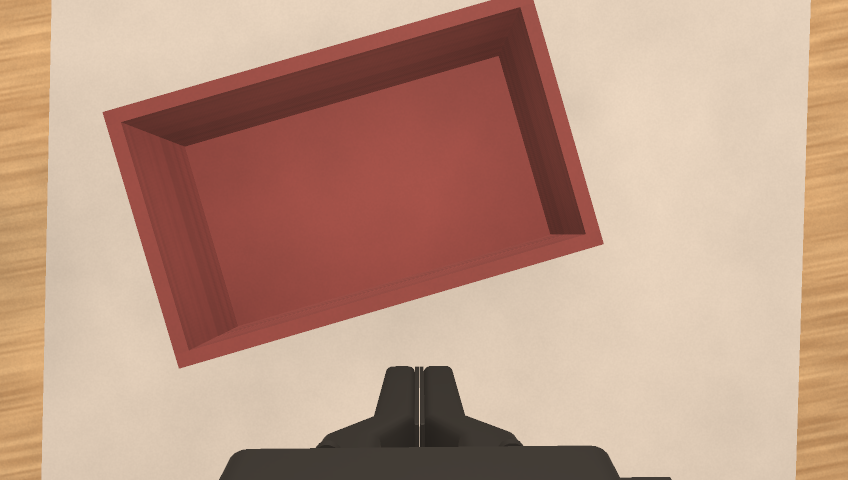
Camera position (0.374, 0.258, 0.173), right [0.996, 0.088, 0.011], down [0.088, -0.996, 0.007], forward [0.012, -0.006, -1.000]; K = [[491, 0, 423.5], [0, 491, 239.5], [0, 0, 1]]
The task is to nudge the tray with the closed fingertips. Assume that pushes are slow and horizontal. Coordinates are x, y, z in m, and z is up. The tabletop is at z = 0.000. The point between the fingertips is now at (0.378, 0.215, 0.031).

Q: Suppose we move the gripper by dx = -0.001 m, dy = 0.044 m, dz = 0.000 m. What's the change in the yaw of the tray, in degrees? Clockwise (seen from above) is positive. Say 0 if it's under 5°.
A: -12

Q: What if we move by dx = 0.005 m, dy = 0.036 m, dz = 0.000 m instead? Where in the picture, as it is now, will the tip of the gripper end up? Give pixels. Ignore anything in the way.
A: (448, 264)
